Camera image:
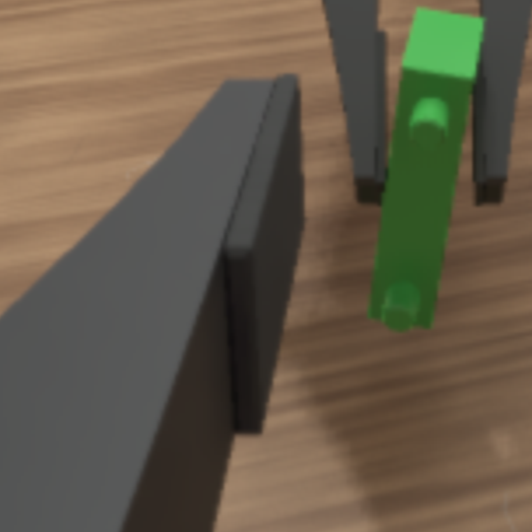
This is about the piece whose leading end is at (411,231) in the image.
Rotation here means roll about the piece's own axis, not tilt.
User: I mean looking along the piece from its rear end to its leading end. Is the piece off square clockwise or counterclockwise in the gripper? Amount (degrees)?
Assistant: Counterclockwise, 7°
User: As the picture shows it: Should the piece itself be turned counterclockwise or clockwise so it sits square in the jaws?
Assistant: Counterclockwise
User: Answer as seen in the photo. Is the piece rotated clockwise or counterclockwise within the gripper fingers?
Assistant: Clockwise
